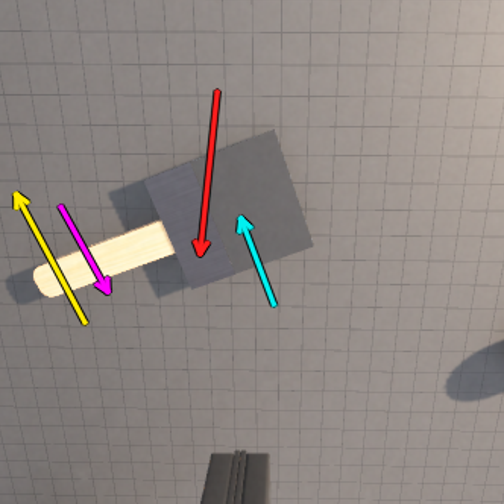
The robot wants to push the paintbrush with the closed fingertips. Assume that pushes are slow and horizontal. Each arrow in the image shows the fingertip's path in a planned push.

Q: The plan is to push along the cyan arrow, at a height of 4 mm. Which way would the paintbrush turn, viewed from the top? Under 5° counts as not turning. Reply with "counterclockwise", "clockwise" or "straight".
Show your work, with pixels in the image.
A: The push goes from (274, 304) to (240, 218).
In the image, it goes mostly up.
The center of mass is at (190, 227).
The push's line passes right of the center of mass.
Pushing up, right of the center of mass, turns it counterclockwise.
Answer: counterclockwise
